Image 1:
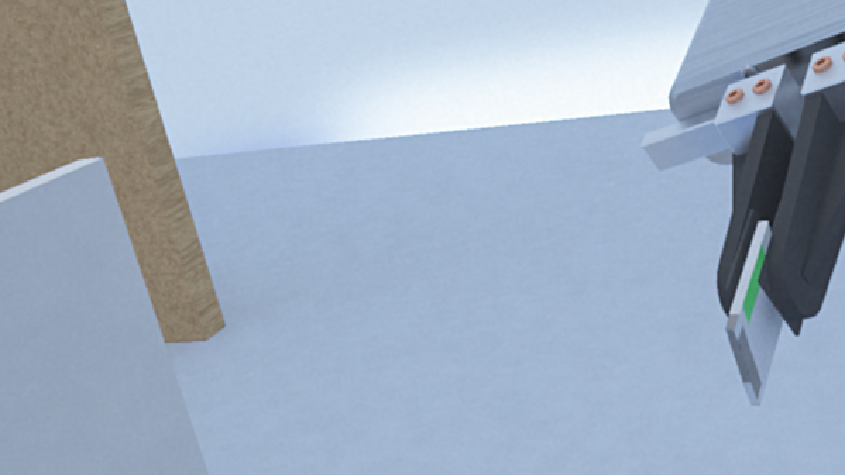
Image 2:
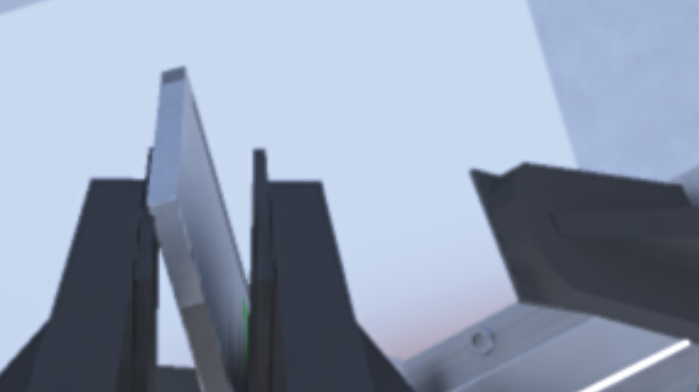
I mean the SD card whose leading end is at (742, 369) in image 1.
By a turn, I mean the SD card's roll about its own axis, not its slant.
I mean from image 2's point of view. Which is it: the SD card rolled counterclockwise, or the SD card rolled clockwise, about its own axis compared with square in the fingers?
Counterclockwise
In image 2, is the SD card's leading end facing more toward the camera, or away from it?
Away
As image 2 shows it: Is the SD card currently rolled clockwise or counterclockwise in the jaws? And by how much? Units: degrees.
Counterclockwise, 17 degrees
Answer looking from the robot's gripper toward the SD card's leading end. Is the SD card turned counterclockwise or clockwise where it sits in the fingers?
Counterclockwise
